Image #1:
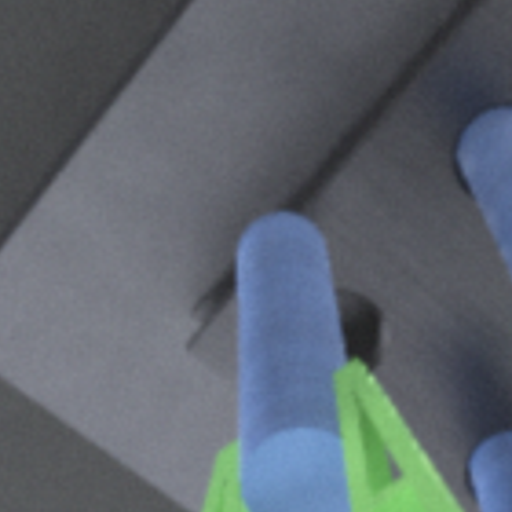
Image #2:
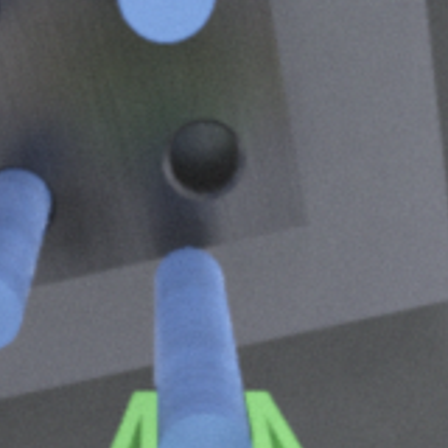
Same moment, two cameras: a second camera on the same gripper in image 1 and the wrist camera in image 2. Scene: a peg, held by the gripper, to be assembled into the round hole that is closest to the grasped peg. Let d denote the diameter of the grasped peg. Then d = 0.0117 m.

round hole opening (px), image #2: [204, 160]
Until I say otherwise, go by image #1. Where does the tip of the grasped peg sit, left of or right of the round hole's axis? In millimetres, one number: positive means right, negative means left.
-7
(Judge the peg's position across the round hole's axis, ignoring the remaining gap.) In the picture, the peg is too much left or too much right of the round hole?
Too much left
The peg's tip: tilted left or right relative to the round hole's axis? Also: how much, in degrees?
left, 1°
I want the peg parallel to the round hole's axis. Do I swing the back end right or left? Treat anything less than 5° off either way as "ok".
ok
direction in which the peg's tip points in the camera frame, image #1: [-0.01, -0.45, 0.89]
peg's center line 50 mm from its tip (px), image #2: [200, 405]
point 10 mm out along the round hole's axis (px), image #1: [342, 363]
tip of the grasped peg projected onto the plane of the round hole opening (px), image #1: [281, 229]
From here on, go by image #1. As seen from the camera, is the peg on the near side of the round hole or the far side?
near
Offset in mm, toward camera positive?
17 mm
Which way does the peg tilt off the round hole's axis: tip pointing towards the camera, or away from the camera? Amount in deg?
towards, 1°
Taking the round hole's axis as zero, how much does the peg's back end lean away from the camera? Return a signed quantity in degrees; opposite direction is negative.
1
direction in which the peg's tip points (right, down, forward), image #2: [-0.01, -0.45, 0.89]
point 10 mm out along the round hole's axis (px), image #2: [207, 176]
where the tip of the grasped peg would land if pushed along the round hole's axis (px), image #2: [186, 258]
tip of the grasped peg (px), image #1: [282, 255]
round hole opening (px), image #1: [339, 336]
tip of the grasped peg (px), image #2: [188, 280]
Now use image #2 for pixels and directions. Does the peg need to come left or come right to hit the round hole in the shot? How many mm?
Right, 6 mm
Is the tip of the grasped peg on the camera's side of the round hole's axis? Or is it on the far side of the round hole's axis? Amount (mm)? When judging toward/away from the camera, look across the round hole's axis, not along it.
far side, 17 mm
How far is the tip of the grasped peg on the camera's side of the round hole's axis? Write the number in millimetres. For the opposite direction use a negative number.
-17
